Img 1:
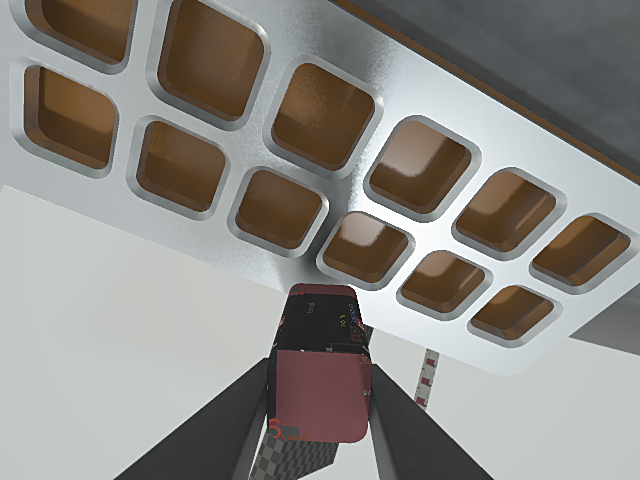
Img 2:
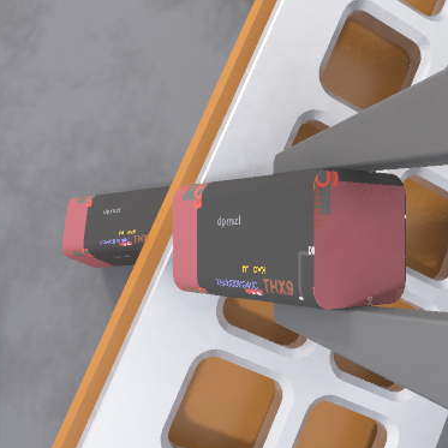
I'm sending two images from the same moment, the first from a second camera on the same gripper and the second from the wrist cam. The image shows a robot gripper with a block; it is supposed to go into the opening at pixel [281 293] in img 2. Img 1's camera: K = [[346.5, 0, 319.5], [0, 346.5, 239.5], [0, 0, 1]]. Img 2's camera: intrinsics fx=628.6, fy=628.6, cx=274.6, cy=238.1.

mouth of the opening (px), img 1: (364, 253)
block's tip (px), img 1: (321, 315)
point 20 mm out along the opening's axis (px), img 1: (370, 298)
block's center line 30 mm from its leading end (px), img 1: (319, 370)
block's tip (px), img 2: (217, 238)
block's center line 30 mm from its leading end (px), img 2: (320, 238)
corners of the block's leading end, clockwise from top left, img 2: (172, 183), (258, 189), (258, 287), (172, 292)
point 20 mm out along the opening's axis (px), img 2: (314, 301)
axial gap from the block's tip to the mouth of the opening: 10.3 mm
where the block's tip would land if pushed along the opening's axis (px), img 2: (206, 238)
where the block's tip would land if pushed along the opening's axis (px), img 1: (322, 293)

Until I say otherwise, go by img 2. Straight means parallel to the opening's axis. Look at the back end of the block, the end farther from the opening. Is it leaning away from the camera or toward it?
Away

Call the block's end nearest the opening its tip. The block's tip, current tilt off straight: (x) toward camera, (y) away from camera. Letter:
x

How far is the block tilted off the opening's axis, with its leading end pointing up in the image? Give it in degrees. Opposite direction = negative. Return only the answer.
-3

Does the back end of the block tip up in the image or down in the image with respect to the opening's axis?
up

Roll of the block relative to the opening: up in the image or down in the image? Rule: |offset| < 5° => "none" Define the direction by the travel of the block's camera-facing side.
down

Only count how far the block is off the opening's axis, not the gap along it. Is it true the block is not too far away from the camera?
Yes

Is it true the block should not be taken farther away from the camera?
No

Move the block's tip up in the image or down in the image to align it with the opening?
down

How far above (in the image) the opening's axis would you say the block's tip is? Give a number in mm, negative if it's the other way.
9.5

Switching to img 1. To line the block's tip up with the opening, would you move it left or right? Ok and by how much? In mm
right, 13.9 mm

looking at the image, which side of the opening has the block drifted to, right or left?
left
